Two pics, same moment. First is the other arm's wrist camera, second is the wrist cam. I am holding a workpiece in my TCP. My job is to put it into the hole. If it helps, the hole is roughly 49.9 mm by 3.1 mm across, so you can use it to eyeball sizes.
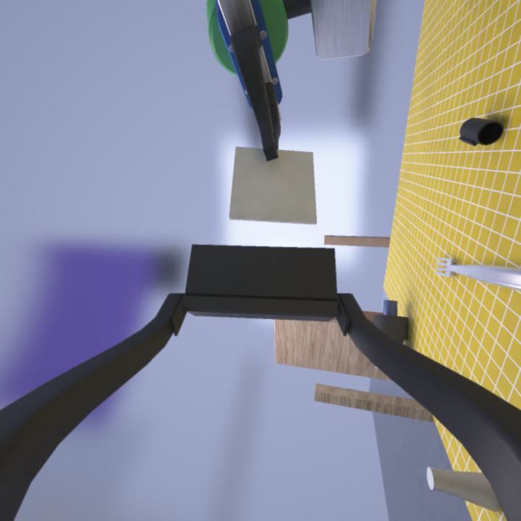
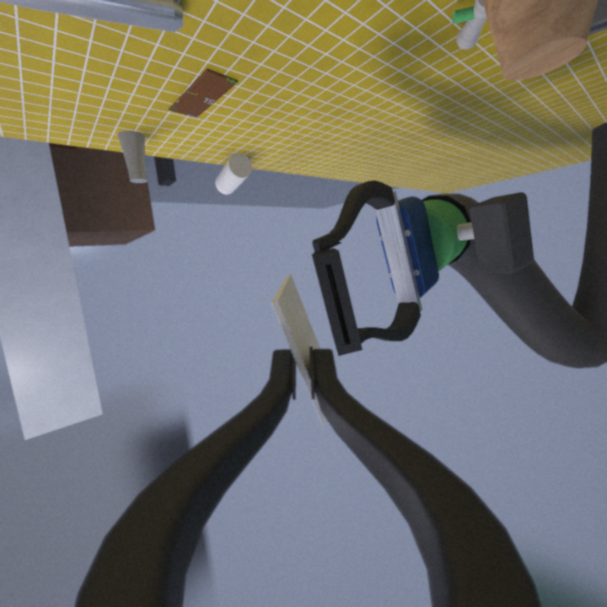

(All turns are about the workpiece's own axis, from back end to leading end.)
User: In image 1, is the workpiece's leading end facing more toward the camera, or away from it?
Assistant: Toward
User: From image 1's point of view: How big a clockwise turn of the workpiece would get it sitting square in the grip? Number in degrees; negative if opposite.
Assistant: -20
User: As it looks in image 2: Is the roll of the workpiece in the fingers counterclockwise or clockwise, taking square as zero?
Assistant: Counterclockwise
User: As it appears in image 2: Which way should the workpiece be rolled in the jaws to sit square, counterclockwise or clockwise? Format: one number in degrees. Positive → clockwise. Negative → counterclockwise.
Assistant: +20
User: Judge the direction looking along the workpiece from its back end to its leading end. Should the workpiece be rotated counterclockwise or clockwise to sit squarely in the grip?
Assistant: Clockwise
